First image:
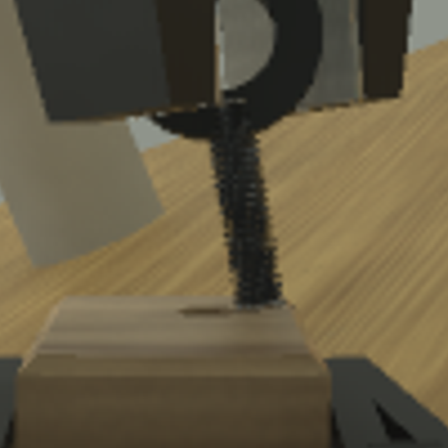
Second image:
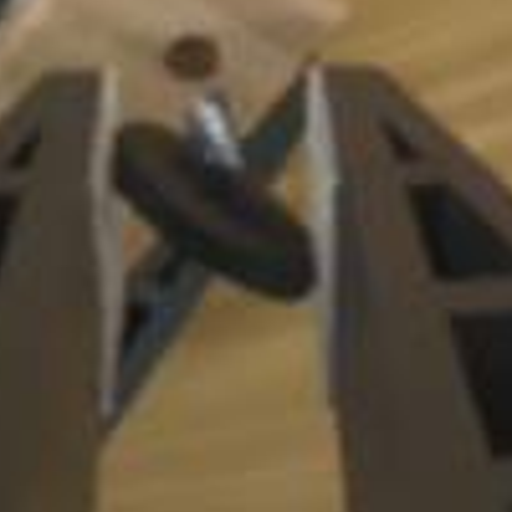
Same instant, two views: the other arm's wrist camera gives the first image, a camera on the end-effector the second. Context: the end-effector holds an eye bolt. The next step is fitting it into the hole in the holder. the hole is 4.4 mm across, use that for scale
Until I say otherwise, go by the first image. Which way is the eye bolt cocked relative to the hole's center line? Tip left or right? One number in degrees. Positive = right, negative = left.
+9
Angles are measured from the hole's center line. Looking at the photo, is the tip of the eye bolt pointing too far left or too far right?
It's pointing too far right.
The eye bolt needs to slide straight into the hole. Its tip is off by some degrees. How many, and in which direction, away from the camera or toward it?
11 degrees, toward the camera.
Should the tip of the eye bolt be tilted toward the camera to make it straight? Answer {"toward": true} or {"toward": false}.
{"toward": false}
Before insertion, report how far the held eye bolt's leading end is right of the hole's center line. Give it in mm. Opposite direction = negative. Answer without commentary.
+3.9
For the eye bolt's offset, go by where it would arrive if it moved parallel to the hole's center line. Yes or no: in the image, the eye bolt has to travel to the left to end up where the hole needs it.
Yes
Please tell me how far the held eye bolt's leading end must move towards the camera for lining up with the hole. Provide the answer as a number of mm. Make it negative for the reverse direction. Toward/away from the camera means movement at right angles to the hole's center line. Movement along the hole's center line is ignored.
-2.8
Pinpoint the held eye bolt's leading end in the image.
(260,308)
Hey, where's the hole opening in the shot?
(207,311)
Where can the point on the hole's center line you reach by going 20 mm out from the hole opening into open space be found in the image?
(207,47)
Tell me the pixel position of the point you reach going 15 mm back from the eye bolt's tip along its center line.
(228,112)
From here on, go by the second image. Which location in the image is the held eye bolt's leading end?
(213,117)
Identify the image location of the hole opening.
(193,61)
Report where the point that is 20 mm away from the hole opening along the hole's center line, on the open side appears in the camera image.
(193,209)
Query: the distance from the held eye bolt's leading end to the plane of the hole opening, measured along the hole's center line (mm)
0.6 mm
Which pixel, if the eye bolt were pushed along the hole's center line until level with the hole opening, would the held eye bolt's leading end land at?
(213,113)
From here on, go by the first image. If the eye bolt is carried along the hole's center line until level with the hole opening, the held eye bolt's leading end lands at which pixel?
(260,316)
